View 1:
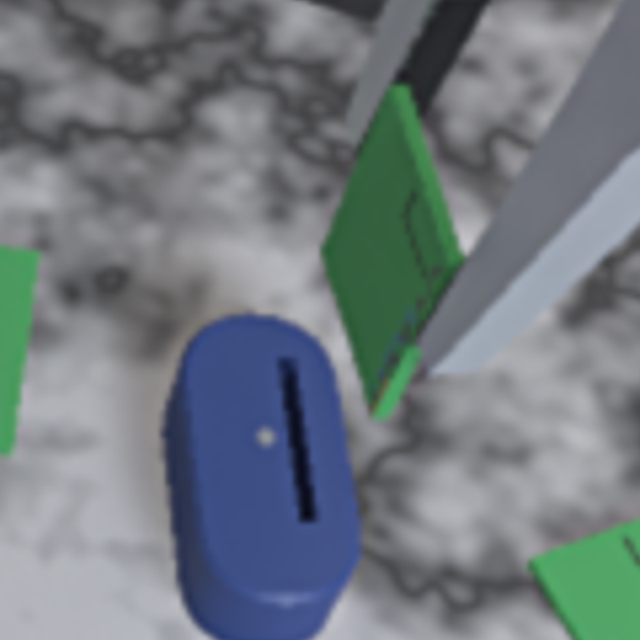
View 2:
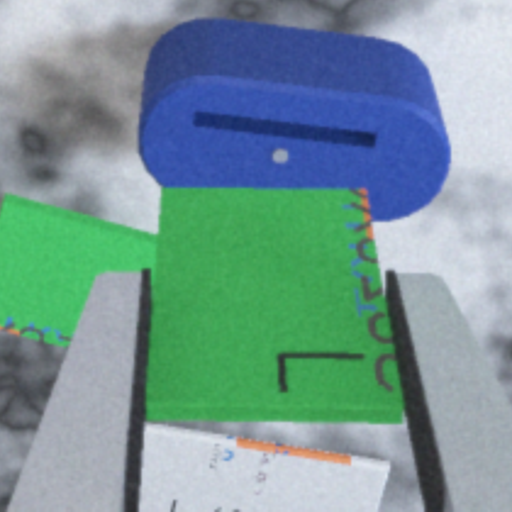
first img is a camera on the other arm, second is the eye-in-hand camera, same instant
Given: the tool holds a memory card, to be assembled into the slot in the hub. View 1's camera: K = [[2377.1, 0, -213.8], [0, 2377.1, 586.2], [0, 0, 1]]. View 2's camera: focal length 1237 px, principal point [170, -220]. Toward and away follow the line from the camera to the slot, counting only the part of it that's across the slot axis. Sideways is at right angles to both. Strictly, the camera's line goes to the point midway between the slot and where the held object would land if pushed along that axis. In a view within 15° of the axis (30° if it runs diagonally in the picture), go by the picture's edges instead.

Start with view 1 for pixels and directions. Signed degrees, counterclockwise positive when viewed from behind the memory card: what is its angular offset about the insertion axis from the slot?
+8
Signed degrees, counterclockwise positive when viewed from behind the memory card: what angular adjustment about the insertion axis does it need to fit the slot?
-8
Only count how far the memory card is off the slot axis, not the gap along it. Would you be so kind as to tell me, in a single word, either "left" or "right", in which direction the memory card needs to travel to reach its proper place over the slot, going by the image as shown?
left
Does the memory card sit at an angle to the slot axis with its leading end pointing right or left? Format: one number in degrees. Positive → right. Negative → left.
-1
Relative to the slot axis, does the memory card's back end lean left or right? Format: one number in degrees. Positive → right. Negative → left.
1
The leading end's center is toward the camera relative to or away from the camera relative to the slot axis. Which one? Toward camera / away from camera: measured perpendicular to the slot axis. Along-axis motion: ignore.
away
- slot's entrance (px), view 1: [297, 438]
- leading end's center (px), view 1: [352, 334]
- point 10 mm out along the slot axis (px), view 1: [314, 396]
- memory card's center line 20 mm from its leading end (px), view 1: [397, 237]
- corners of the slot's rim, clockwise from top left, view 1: [276, 356], [295, 356], [318, 523], [299, 523]
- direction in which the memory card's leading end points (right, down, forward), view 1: [-0.04, 0.45, 0.89]
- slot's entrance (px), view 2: [284, 129]
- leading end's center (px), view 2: [263, 194]
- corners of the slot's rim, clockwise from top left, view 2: [194, 110], [377, 133], [374, 148], [192, 125]
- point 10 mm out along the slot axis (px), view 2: [288, 178]
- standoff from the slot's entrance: 18.0 mm
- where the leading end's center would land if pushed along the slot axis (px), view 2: [259, 104]
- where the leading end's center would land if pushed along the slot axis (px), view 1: [320, 411]
